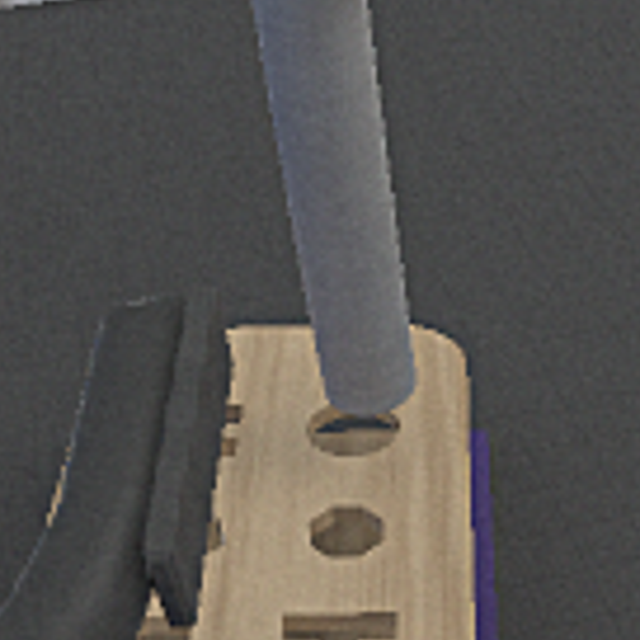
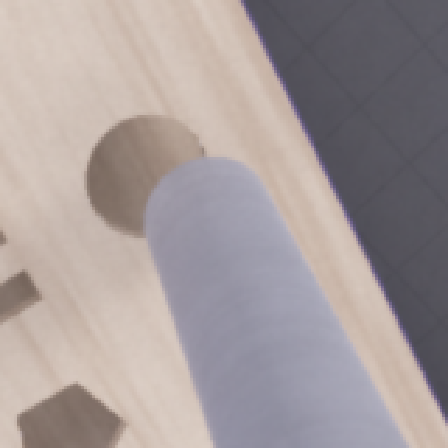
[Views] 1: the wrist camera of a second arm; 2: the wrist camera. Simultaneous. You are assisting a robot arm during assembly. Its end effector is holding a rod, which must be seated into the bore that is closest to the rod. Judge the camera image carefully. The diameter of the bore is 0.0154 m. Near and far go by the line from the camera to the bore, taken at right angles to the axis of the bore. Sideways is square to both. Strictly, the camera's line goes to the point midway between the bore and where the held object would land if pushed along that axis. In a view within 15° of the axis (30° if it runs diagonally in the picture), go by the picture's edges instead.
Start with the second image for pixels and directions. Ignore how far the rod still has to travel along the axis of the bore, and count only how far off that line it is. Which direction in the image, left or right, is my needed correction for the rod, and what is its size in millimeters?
Left, 3.6 mm
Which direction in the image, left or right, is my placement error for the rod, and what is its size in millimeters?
Right, 3.6 mm
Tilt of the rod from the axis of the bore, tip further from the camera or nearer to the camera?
nearer
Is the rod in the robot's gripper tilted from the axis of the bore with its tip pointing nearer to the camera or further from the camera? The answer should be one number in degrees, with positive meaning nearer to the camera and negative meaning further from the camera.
7
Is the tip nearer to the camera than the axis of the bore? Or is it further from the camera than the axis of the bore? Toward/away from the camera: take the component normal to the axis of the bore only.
further
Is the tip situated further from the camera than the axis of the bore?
yes
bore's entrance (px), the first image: (352, 427)
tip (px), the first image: (371, 388)
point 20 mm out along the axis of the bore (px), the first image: (344, 326)
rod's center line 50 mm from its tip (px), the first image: (328, 121)
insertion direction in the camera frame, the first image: [-0.01, 0.81, 0.58]
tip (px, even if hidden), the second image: (205, 213)
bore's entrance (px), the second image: (146, 177)
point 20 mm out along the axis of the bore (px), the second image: (170, 219)
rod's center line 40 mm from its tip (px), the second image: (279, 385)
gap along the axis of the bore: 11.0 mm
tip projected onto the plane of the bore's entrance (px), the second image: (189, 190)
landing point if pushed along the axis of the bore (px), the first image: (374, 443)
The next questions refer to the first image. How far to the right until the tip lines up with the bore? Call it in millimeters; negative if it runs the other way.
-3.4
